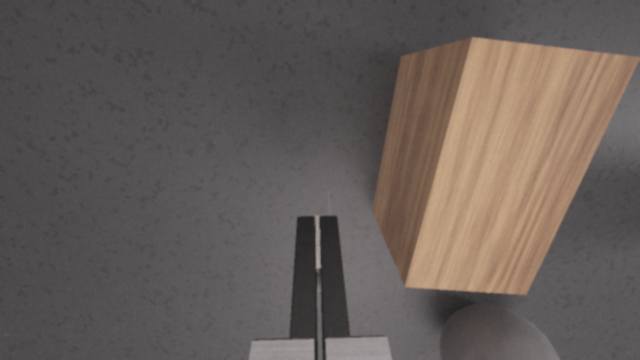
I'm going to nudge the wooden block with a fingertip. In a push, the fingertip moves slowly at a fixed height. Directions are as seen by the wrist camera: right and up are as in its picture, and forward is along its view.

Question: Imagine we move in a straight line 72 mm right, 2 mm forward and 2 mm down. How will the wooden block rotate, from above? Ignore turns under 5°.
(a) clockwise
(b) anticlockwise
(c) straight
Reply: b

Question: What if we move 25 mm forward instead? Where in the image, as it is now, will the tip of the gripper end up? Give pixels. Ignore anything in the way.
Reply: (317, 219)

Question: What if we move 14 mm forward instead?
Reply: (317, 222)

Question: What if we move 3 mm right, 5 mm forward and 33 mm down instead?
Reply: (323, 289)

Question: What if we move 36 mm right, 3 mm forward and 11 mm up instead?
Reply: (387, 203)

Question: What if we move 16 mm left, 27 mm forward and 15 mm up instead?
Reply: (291, 193)

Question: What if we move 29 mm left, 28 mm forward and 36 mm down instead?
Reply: (270, 278)

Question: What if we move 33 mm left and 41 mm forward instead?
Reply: (268, 216)

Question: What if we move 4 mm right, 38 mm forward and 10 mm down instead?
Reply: (323, 231)
